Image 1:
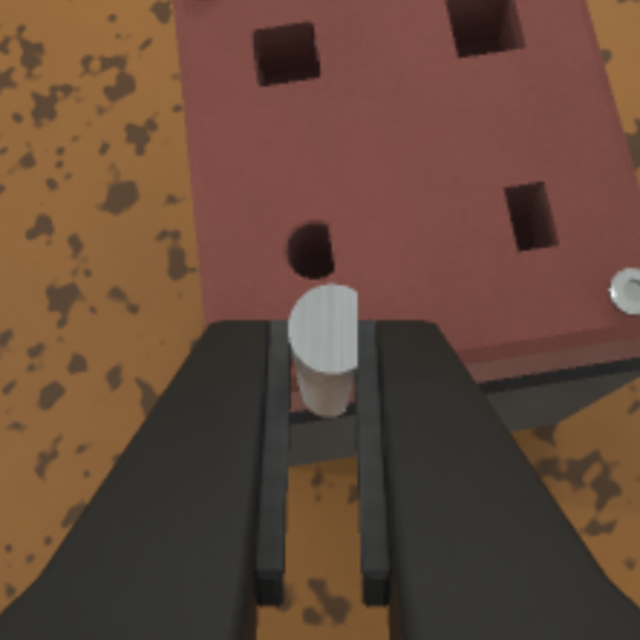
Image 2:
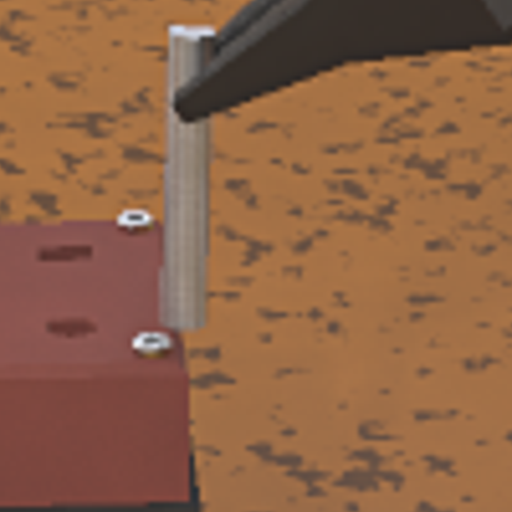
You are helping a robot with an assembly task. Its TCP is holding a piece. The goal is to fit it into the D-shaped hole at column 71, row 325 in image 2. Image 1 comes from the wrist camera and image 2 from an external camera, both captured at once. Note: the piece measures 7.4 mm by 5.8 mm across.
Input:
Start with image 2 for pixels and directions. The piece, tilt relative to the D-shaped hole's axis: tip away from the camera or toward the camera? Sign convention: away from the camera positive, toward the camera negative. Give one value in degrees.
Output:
-3

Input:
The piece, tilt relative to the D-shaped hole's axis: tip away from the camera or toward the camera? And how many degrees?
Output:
toward, 3 deg

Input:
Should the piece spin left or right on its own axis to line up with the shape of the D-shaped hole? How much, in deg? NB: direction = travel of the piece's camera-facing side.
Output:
right, 8 deg

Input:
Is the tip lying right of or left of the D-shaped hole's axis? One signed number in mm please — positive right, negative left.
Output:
18.2
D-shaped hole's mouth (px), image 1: (314, 250)
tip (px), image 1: (328, 387)
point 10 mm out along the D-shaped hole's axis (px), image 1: (309, 230)
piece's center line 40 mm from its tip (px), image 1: (331, 343)
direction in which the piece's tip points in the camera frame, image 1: [0.00, 0.37, 0.93]
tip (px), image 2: (184, 322)
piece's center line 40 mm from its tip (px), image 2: (190, 85)
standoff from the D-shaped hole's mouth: 0.3 mm
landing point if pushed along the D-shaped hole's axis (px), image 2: (184, 324)
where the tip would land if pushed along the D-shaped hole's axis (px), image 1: (329, 387)

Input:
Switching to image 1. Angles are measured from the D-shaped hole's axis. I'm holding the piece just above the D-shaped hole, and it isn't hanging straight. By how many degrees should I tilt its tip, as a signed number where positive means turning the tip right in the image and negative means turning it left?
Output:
3°

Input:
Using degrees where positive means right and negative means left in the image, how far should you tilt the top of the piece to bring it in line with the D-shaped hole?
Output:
-3°
